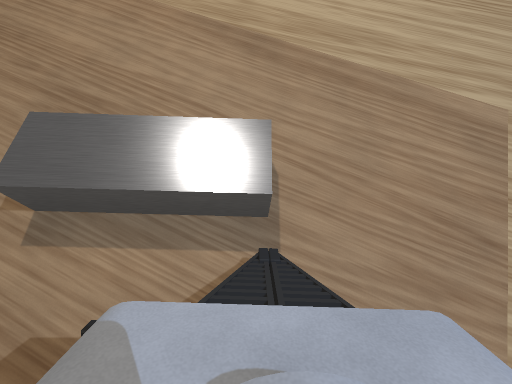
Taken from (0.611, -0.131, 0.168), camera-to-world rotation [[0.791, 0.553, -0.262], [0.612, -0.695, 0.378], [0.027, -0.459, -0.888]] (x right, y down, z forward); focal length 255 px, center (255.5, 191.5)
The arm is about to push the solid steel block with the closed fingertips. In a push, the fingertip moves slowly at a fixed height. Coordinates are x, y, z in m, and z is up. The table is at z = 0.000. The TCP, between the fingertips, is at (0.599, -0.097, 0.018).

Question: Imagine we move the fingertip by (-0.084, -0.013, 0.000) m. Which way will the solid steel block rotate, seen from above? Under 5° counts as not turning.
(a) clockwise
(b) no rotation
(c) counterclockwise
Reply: b

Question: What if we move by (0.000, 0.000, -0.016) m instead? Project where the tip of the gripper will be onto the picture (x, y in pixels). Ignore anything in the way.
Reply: (266, 264)

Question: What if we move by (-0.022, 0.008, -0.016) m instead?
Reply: (246, 233)

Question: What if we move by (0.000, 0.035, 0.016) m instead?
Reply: (304, 205)

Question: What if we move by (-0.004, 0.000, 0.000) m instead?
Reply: (262, 255)

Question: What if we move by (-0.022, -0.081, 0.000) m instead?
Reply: (133, 362)

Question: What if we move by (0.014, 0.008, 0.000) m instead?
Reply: (294, 263)

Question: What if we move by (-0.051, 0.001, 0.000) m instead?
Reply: (205, 207)
